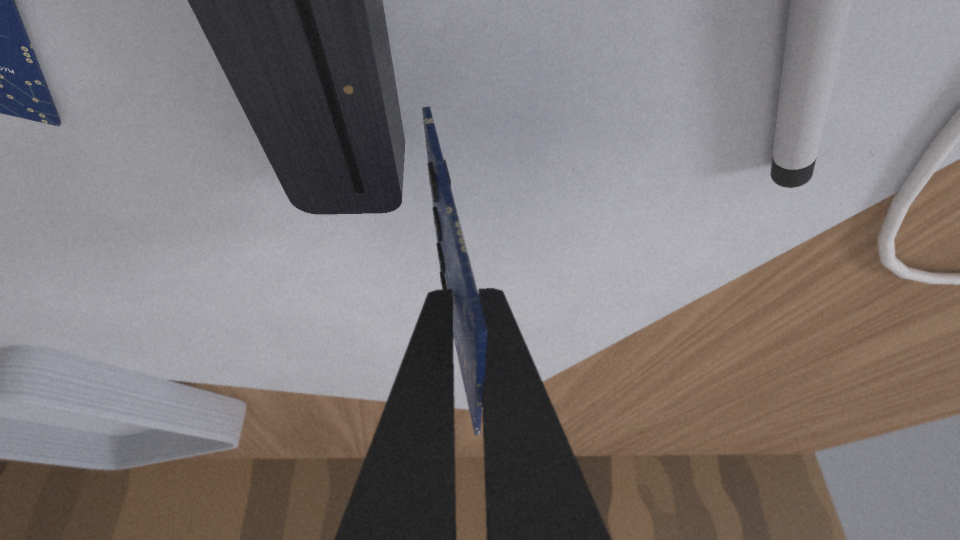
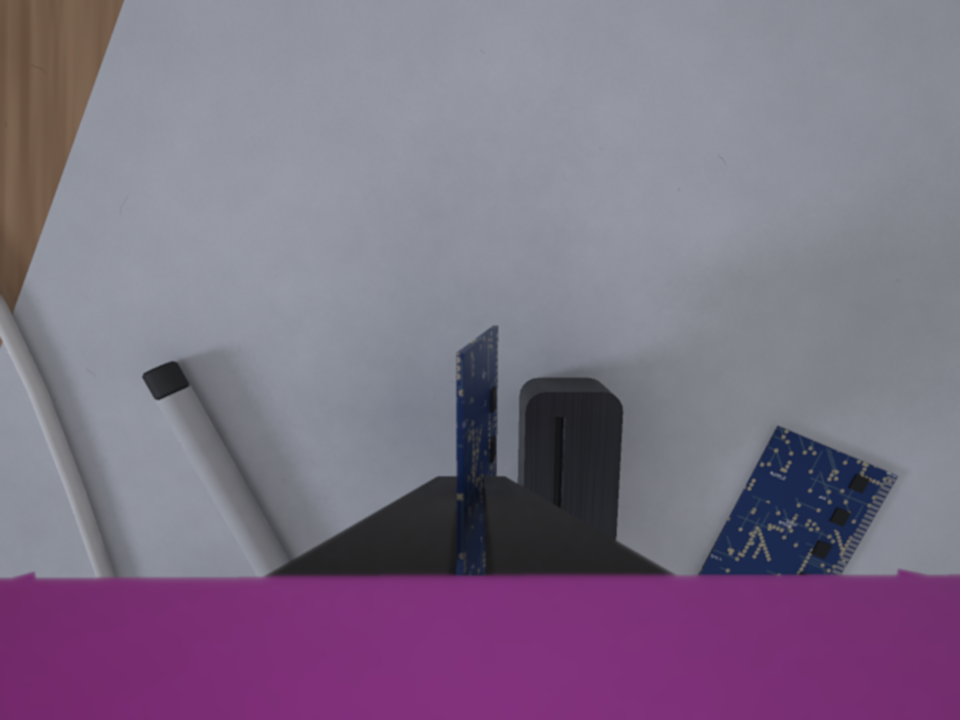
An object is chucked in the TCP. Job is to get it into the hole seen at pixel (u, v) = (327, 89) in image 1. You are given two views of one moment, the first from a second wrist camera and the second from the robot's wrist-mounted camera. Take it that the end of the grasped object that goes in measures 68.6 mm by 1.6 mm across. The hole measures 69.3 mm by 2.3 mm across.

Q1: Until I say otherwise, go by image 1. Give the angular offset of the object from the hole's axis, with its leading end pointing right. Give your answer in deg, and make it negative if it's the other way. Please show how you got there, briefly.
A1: Leading end at x=436, y=212
30 mm back along its center line: x=460, y=316
If it were straight, that would be at x=435, y=318
The difference has a component of 24.1 px right
At about 4.38 px/mm, that's 24.1 / 4.38 = 5.5 mm
Its rear end leans asin(5.5 / 30) = 11° that way, so its leading end points left
=> -11

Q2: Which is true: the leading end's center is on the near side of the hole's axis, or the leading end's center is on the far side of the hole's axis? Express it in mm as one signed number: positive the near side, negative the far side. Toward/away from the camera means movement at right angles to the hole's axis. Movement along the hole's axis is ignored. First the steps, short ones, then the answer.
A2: Image 1: leading end at x=436, y=212, hole at x=327, y=89
Image 2: leading end at x=494, y=440, hole at x=557, y=520
Let g be the gap along the axis, d the offset away from image 1's camera, and s the offset to the right in image 1
s ≈ 27.0 mm
In image 1 it looks 22.0 mm out along the axis: 0.65 g + 0.74 d - 0.14 s = 22.0
In image 2 it looks -27.0 mm out along the axis: 0.47 g - 0.76 d - 0.45 s = -27.0
Solving: g = 10.2 mm, d = 25.9 mm
=> -25.9

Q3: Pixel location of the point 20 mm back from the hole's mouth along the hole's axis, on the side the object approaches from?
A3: x=315, y=159

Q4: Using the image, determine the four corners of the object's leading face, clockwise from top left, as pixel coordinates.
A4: x=422, y=112, x=430, y=110, x=445, y=276, x=440, y=277

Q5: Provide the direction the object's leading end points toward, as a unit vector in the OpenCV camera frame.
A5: [-0.22, -0.84, 0.50]

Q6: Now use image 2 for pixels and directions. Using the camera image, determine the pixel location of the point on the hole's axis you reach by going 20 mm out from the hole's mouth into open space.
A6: x=568, y=553

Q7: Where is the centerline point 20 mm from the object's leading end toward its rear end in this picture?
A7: x=483, y=464

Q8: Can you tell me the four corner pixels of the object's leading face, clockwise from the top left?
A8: x=492, y=330, x=498, y=330, x=496, y=542, x=491, y=542

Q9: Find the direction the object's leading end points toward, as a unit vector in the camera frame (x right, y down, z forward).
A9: [0.18, -0.17, 0.97]

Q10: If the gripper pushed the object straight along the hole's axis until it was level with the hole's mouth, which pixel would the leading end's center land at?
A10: x=493, y=430

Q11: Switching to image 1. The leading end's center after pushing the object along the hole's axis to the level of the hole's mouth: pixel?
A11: x=436, y=183

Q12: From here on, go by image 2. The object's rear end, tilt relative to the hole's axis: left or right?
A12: Left

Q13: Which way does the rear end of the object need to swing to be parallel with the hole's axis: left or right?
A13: Right
